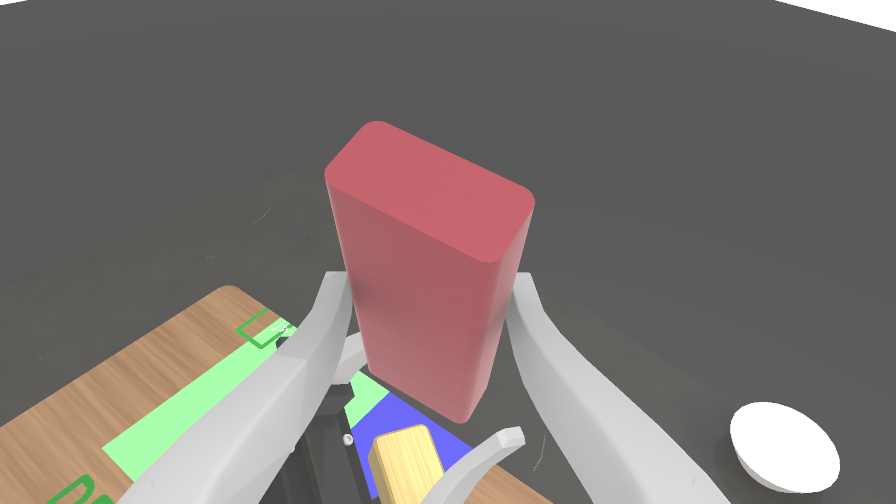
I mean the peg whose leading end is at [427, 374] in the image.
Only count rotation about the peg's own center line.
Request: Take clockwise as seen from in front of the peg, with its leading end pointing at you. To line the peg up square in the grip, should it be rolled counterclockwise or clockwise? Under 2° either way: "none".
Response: clockwise
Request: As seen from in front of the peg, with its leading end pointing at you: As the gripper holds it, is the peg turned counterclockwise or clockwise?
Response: counterclockwise
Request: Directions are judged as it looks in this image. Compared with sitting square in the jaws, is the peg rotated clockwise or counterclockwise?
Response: clockwise
